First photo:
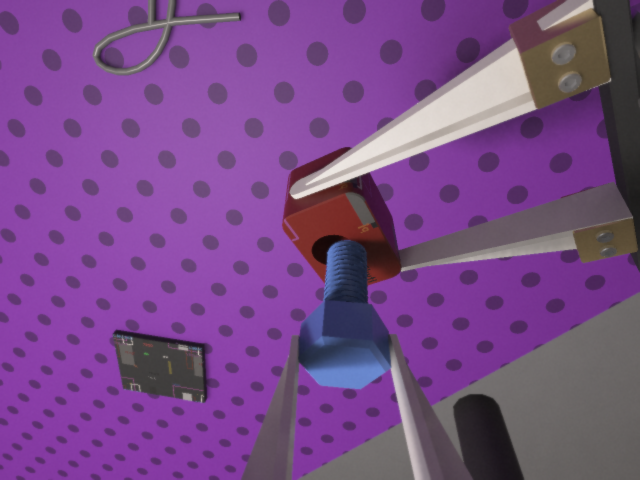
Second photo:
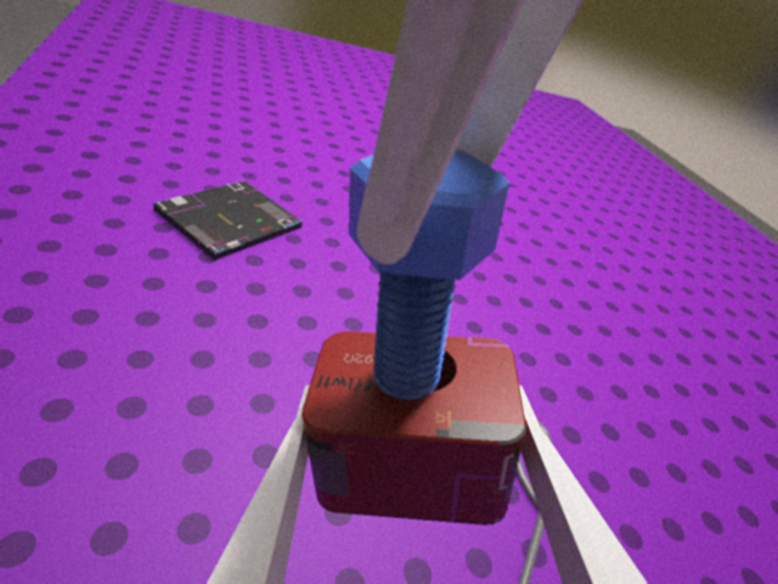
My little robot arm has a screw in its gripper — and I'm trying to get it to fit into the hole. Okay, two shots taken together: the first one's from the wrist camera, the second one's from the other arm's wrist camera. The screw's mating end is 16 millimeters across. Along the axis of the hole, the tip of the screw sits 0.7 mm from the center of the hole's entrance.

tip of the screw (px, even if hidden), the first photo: [347, 254]
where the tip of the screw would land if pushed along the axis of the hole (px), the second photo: [405, 378]
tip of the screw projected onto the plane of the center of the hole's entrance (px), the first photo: [347, 252]
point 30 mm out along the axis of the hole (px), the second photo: [424, 261]

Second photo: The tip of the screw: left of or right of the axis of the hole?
left

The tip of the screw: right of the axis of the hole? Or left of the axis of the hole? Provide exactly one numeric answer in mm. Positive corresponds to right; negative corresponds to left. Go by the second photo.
-3.7
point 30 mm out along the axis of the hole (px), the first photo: [334, 312]
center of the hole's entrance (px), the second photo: [421, 366]

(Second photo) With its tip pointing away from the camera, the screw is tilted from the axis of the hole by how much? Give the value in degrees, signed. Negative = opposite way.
-1

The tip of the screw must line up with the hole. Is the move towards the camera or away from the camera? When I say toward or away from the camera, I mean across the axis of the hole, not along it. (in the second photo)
away

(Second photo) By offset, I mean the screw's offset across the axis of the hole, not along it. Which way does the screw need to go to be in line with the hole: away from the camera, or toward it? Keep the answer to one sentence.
It needs to go away from the camera.
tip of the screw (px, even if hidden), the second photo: [405, 376]
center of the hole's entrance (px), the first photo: [333, 250]
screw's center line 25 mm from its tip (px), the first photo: [345, 301]
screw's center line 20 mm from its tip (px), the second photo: [413, 308]

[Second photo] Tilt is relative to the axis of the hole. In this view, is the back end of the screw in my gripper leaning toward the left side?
No

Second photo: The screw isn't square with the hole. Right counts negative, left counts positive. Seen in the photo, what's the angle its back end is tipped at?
-5°

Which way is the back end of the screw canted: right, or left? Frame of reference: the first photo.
It's canted left.
